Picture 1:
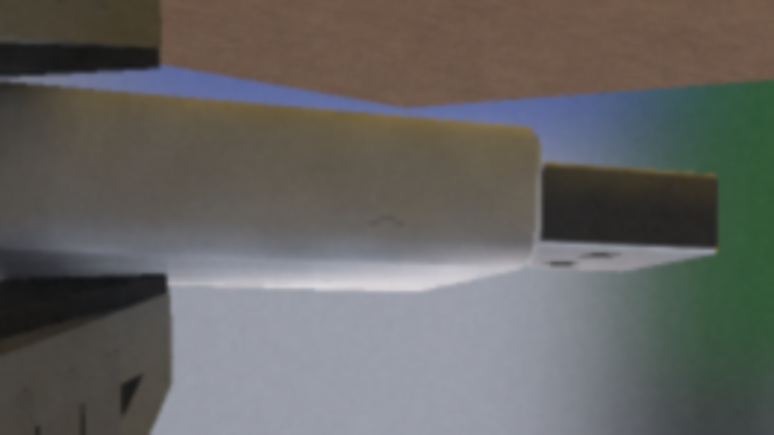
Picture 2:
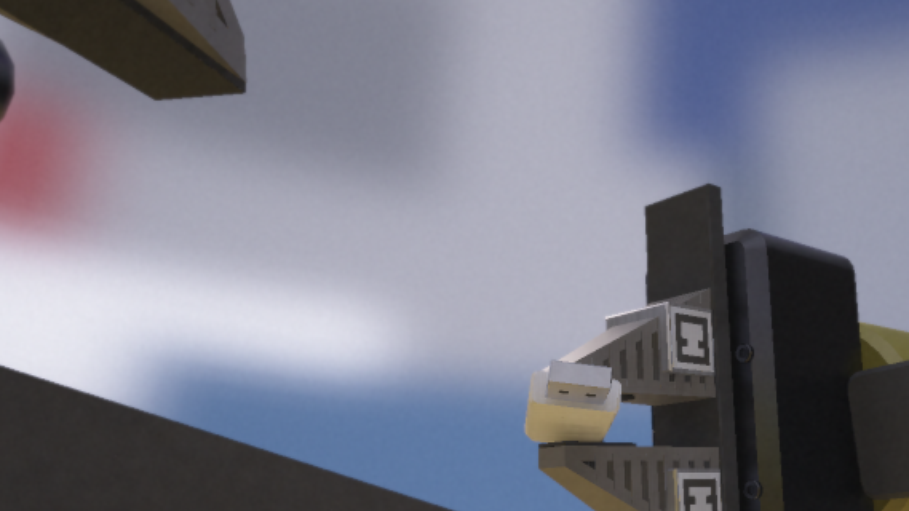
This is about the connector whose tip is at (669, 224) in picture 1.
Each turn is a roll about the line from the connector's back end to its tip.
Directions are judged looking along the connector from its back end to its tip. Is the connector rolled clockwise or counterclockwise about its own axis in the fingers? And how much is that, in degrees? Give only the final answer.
counterclockwise, 8.5°

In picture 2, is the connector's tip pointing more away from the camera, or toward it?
toward
